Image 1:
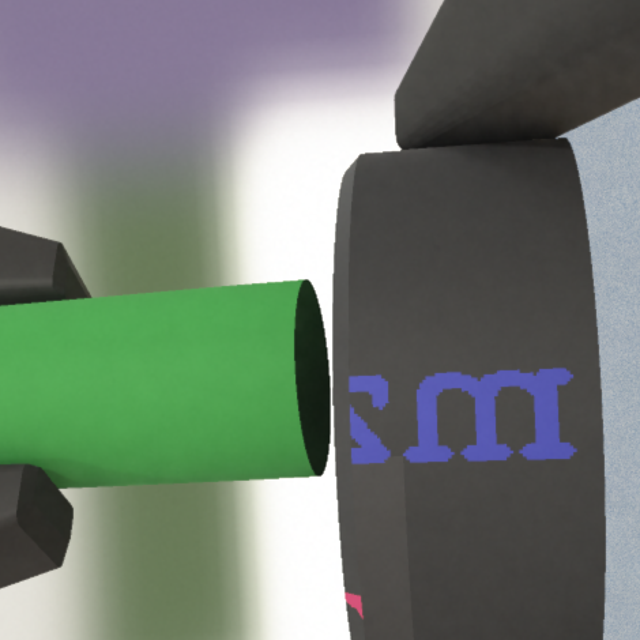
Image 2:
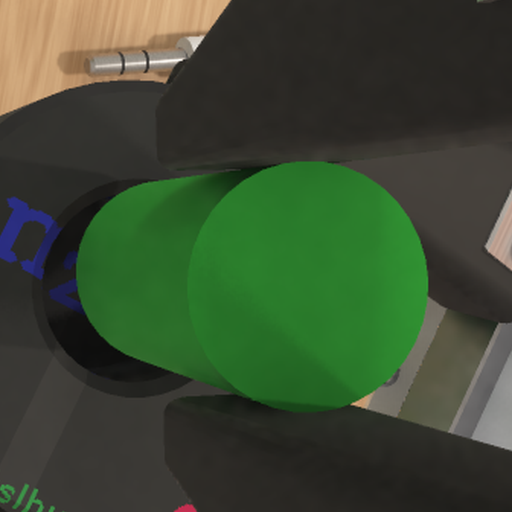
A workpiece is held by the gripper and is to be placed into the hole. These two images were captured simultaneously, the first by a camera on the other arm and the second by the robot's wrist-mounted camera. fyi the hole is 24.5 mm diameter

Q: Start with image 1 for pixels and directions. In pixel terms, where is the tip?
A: (314, 377)
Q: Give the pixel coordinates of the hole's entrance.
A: (361, 400)
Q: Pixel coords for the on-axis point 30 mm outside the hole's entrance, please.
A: (108, 409)
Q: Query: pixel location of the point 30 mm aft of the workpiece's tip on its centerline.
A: (69, 394)
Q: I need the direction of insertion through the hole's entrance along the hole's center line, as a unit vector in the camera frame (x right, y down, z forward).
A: [0.98, -0.04, -0.21]
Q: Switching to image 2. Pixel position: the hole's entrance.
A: (138, 288)
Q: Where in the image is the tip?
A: (165, 272)
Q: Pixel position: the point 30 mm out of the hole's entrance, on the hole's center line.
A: (231, 299)
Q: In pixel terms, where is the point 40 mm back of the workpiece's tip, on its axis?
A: (288, 284)
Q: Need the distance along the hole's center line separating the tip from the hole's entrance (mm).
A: 5.2 mm
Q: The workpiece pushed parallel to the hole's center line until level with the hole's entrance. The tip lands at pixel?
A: (151, 270)
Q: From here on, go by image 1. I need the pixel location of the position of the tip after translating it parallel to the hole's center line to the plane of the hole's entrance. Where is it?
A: (359, 376)
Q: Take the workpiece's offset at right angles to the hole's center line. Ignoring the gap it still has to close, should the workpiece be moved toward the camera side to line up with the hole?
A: No
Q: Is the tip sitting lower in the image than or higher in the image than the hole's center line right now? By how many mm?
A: higher, 2.8 mm
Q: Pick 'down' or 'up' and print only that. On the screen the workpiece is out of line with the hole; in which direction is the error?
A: up
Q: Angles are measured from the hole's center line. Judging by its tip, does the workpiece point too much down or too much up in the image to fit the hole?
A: up
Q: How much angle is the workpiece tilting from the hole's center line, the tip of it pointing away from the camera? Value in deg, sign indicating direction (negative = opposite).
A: -3
